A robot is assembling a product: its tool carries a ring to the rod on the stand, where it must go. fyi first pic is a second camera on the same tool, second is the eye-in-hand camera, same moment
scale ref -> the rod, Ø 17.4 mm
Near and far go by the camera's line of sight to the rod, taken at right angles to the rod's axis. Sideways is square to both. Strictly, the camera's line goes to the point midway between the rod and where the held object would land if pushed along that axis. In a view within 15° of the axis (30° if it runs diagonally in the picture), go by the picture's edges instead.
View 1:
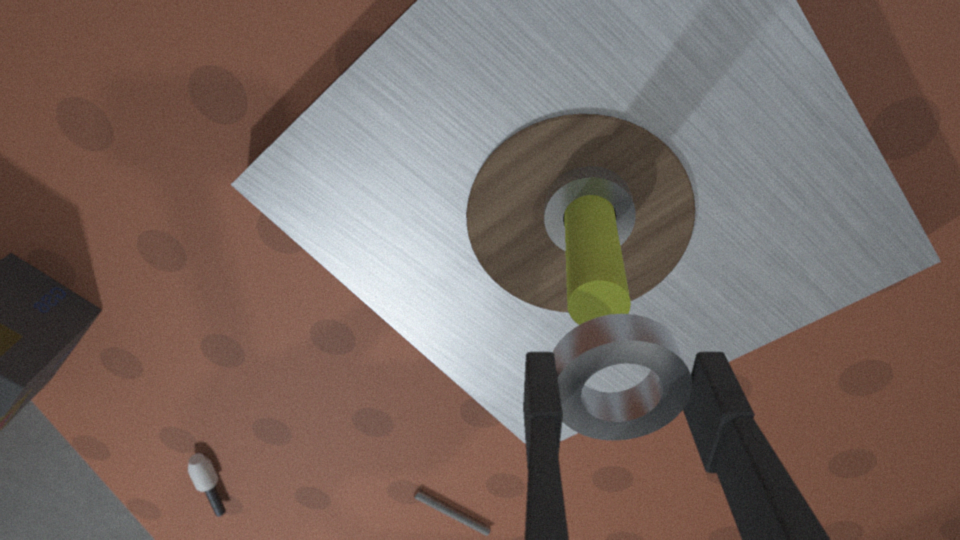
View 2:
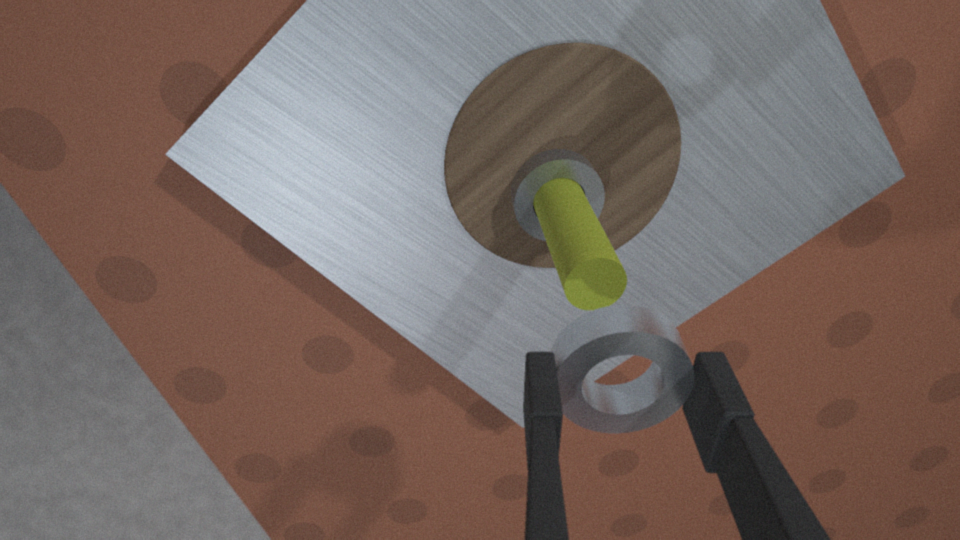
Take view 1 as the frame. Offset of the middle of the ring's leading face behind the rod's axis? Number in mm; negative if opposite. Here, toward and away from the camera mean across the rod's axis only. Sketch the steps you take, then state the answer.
View 1: leading end at [614, 364], rod at [598, 306]
View 2: leading end at [615, 357], rod at [595, 285]
Let g be the gap along the axis, d the offset away from view 1's camera, and s the offset to the right in view 1
s ≈ 2.1 mm
In view 1 it looks 14.2 mm out along the axis: 0.61 g + 0.79 d - 0.01 s = 14.2
In view 2 it looks 17.4 mm out along the axis: 0.62 g - 0.77 d - 0.18 s = 17.4
Solving: g = 26.0 mm, d = -2.1 mm
So: -2.1
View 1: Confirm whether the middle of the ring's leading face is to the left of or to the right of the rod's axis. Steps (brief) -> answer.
Leading end at [614, 364], rod at [598, 306]
Gap along the axis ≈ 26.2 mm
Pushed straight on, it lands at [605, 299]
Its miss has a component of 7.9 px to the right
Scale that way ≈ 3.68 px/mm
Offset = 7.9 / 3.68 = 2.1 mm
So: Right
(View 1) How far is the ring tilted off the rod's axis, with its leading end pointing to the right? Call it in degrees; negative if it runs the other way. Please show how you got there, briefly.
Leading end at [614, 364]
10 mm back along its center line: [622, 395]
If it were straight, that would be at [617, 395]
The difference has a component of 4.2 px to the right
At about 4.54 px/mm, that's 4.2 / 4.54 = 0.9 mm
Its tail end leans asin(0.9 / 10) = 5° that way, so its leading end points to the left
So: -5
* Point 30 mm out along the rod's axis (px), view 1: [607, 383]
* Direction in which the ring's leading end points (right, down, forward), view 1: [0.00, -0.55, 0.83]
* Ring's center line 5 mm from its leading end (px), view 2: [619, 371]
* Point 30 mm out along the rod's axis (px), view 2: [628, 359]
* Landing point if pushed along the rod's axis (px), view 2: [588, 293]
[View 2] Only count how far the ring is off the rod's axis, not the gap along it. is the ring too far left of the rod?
yes
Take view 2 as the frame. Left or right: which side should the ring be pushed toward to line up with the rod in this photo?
right
